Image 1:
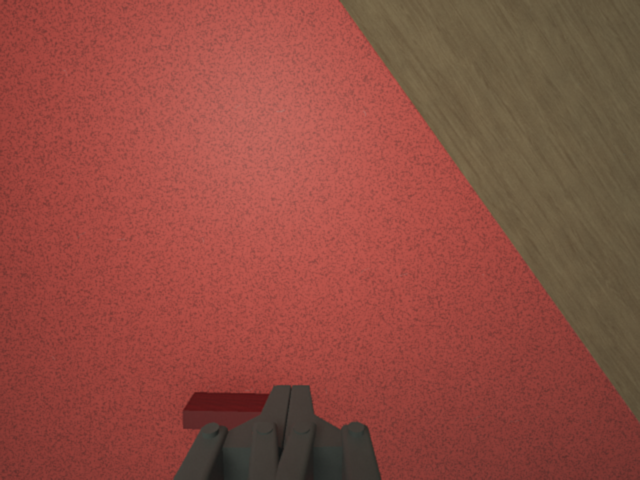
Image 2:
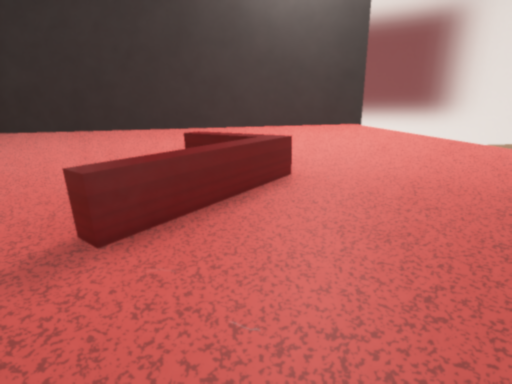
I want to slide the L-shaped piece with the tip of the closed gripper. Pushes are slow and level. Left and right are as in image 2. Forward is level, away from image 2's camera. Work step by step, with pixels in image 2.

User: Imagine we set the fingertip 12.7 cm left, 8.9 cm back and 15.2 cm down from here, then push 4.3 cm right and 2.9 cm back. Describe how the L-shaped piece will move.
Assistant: Center of mass: [219, 162]
Path: [200, 154] to [267, 161]
The line of the push goes through the center of mass.
That leaves almost no lever to turn it.
Answer: It slides along with almost no turn.
